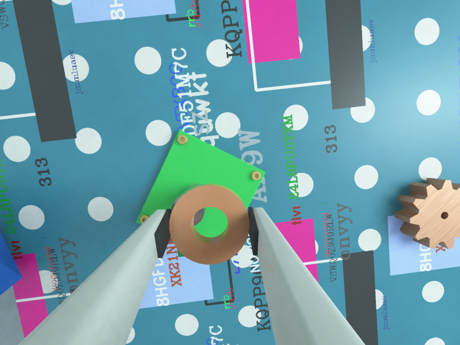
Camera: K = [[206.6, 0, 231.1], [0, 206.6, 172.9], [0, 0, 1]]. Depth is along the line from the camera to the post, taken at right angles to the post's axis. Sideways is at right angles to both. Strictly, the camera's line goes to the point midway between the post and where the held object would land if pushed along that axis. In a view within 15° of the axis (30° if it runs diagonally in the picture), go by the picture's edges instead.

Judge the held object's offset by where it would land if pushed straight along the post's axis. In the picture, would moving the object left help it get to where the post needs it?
Yes
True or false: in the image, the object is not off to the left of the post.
True
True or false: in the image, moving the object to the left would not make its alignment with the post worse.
True
